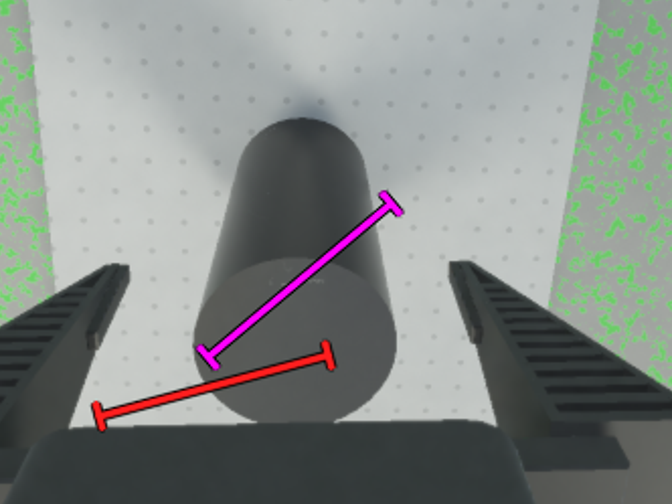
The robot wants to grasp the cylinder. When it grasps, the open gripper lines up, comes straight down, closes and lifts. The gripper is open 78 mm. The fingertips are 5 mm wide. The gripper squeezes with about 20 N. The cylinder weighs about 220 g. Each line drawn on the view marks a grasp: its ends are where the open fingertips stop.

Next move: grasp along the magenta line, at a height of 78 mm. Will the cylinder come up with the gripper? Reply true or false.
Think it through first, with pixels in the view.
Open fingertips: (208, 357) and (391, 203)
Way in: clear.
The fingers overlap it by 27 mm from their tips.
Width at the pads: 54 mm
Once gripped, the pads press on it head-on.
Weight: about 220 g
Center of mass: (299, 244), 3 mm horizontally from the middle of where it's gripped
The pads can hold that.
Answer: true
